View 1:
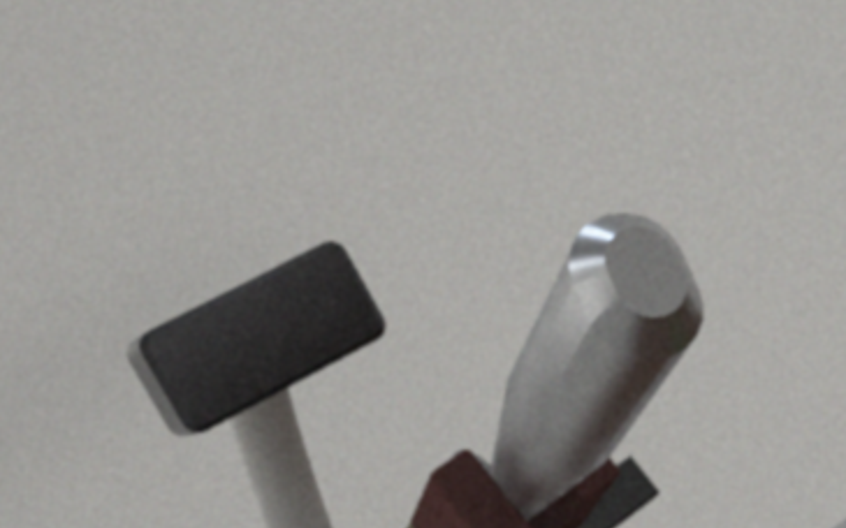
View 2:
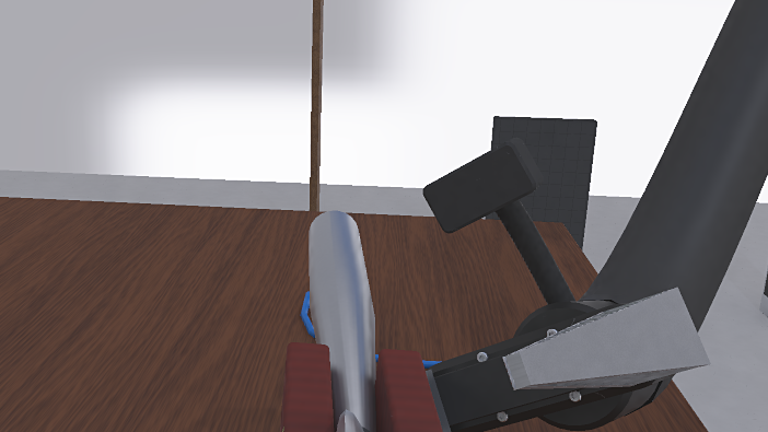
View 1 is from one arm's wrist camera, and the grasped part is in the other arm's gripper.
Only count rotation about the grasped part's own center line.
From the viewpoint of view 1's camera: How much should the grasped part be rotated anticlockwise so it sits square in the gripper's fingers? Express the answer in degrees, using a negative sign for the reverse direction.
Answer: 15
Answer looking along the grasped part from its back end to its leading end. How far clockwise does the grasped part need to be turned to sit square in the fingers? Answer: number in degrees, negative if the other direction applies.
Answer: 15
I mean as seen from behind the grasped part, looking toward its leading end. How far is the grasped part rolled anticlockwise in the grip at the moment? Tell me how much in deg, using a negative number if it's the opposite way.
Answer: 15
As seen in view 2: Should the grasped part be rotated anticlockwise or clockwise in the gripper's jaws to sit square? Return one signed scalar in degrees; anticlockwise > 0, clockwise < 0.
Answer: -15
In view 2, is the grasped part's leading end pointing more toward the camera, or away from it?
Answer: away
